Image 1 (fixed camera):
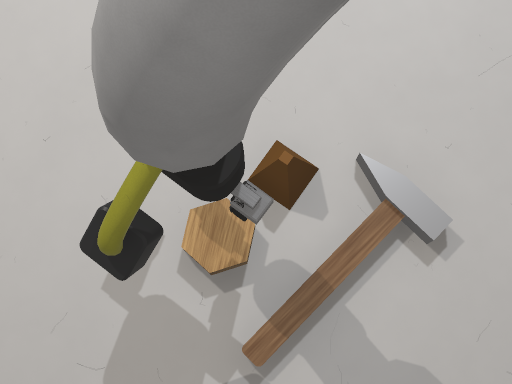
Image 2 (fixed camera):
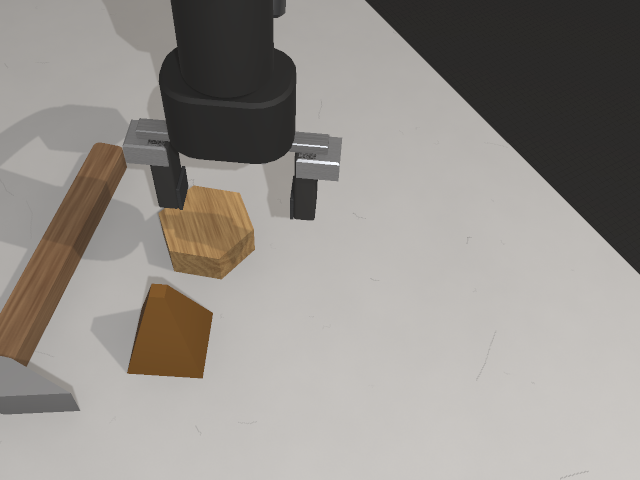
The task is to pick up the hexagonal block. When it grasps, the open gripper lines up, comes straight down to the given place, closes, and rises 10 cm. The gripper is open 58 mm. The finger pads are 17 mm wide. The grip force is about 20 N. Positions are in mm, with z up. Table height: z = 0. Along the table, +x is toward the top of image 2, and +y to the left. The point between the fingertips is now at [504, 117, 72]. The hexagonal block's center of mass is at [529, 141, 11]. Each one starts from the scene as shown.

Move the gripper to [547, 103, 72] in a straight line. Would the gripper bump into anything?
No

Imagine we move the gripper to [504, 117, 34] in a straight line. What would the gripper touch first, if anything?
Nothing
